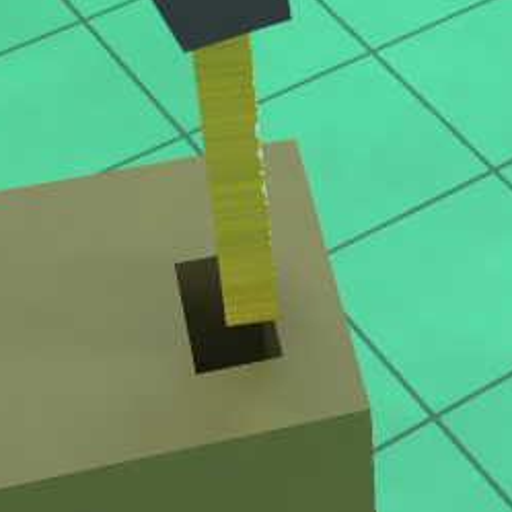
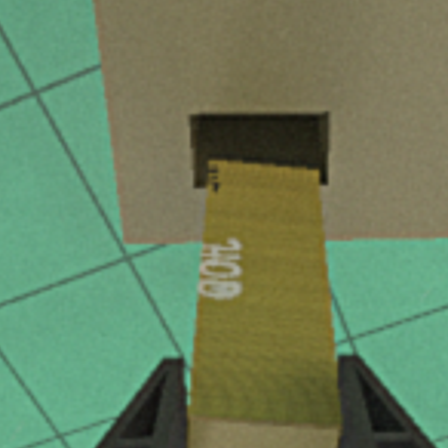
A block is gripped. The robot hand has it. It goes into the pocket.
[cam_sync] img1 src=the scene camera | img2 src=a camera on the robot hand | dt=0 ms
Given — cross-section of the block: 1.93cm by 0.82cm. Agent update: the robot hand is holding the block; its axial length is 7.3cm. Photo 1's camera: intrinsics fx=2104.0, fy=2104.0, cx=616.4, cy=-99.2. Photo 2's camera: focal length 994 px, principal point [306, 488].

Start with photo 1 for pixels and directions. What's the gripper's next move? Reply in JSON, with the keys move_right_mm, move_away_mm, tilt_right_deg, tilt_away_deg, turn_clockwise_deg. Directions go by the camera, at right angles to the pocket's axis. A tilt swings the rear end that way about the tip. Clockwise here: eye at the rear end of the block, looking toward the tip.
{"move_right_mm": -3.9, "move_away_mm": -0.5, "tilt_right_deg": 1, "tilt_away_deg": 1, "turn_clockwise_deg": -6}

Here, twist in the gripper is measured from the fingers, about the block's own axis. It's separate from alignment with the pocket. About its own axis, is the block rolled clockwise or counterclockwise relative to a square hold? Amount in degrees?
Clockwise, 6.1 degrees
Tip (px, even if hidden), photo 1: [248, 279]
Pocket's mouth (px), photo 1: [227, 309]
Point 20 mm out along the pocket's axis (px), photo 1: [218, 222]
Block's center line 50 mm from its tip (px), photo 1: [222, 51]
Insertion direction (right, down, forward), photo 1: [-0.04, 0.81, 0.59]
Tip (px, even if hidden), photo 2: [262, 185]
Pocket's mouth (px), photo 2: [260, 150]
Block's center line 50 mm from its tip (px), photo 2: [262, 344]
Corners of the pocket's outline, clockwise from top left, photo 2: [188, 113], [330, 111], [328, 185], [193, 188]
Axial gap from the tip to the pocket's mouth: 6 mm
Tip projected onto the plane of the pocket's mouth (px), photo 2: [261, 171]
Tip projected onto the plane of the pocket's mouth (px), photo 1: [251, 303]
